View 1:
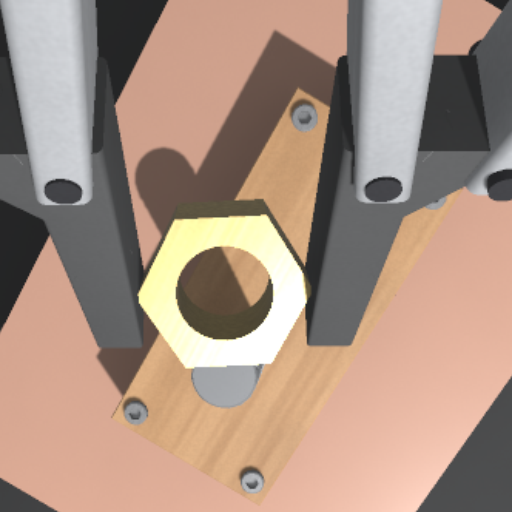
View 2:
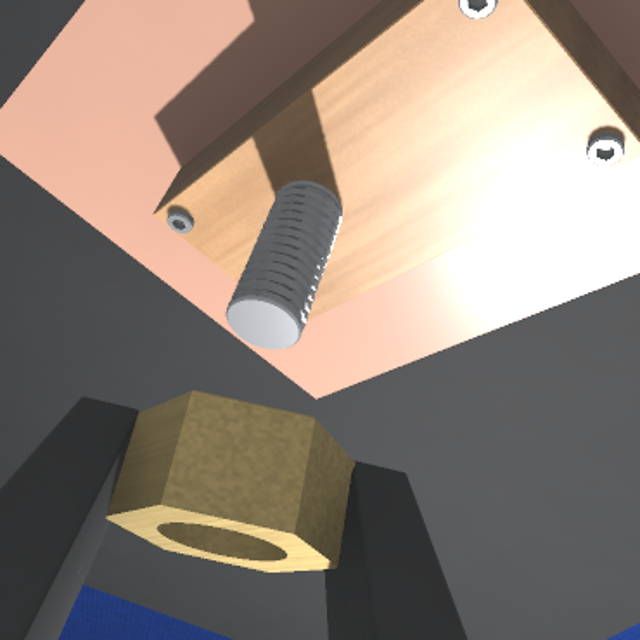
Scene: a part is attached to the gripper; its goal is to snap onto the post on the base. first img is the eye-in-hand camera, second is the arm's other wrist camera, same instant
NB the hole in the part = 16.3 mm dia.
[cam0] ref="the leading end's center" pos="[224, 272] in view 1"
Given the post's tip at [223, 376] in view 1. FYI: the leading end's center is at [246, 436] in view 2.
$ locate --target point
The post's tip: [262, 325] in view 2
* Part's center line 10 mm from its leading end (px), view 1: [224, 288]
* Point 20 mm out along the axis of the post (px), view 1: [212, 396]
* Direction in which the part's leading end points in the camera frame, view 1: [-0.01, -0.42, 0.91]
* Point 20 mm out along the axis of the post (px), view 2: [228, 411]
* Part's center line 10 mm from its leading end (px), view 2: [228, 513]
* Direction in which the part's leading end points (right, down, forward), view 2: [0.17, -0.83, 0.53]
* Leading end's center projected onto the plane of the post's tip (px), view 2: [318, 239]
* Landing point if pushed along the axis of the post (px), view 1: [245, 254]
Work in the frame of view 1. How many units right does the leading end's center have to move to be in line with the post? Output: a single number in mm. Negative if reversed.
-4.8
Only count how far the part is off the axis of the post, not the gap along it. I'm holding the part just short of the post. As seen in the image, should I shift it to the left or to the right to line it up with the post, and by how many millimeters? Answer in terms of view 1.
To the left, 4.8 mm
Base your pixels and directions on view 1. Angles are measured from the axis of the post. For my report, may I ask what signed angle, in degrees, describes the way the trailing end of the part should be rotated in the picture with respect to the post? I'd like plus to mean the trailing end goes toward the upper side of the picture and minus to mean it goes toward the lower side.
+10°
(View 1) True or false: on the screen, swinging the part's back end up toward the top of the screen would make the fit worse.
False
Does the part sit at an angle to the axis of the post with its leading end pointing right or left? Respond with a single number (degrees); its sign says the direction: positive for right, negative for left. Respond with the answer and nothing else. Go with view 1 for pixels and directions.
-7
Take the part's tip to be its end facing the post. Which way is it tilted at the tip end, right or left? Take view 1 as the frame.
left
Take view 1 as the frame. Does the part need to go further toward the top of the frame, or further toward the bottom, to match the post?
Further toward the bottom
